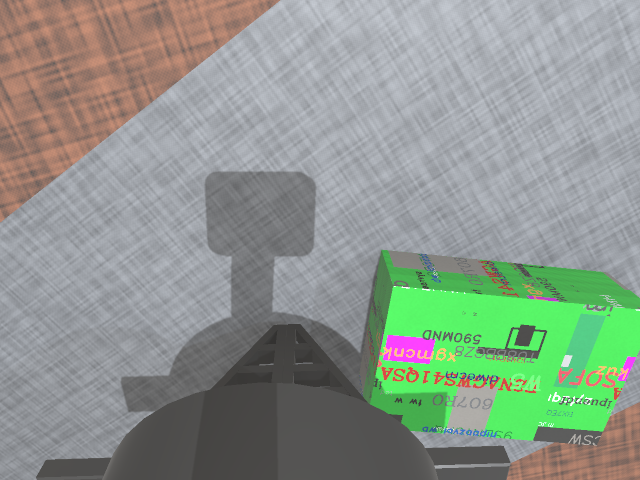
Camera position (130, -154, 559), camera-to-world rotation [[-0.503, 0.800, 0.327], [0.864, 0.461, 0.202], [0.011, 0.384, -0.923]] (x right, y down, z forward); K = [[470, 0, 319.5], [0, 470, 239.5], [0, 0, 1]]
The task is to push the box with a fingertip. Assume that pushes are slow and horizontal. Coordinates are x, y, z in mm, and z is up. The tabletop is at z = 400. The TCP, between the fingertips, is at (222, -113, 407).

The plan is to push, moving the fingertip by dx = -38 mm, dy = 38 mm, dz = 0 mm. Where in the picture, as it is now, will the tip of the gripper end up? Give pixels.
(426, 298)

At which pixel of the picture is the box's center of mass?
(489, 347)

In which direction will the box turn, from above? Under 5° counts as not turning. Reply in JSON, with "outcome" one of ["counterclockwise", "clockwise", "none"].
{"outcome": "clockwise"}
